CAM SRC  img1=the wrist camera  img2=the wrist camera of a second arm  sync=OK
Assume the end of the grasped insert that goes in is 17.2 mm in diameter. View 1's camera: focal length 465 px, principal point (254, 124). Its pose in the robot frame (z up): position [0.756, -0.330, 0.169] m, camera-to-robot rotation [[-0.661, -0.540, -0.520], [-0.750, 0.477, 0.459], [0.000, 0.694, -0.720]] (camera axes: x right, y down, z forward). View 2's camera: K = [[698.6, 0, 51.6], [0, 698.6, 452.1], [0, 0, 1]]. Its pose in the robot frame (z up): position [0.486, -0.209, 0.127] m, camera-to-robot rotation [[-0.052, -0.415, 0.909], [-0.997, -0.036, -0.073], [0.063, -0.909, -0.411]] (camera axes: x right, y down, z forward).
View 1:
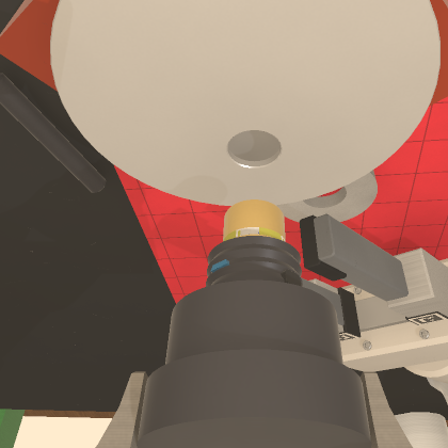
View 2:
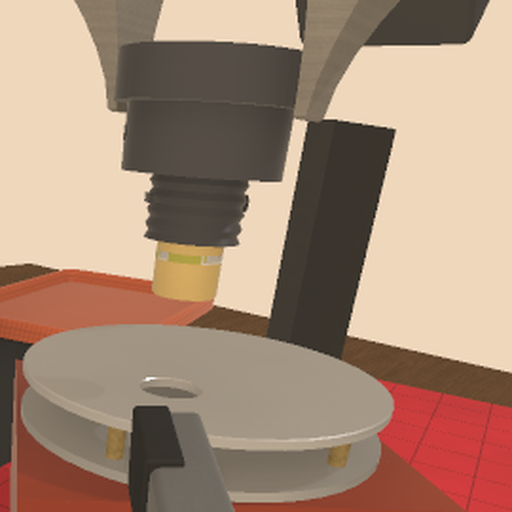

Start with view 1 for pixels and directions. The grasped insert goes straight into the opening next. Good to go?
Yes. It's lined up and straight, so slide it straight in.
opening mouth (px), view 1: (254, 149)
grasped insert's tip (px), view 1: (254, 216)
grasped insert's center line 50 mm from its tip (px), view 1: (254, 415)
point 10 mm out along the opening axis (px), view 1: (254, 173)
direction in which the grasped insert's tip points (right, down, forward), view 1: [0.00, -0.69, 0.72]
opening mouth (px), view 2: (170, 387)
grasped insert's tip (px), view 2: (183, 294)
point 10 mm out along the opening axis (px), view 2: (175, 353)
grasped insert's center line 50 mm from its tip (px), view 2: (212, 83)
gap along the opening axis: 26.3 mm
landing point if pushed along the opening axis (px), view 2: (170, 387)
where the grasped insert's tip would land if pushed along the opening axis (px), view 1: (254, 149)
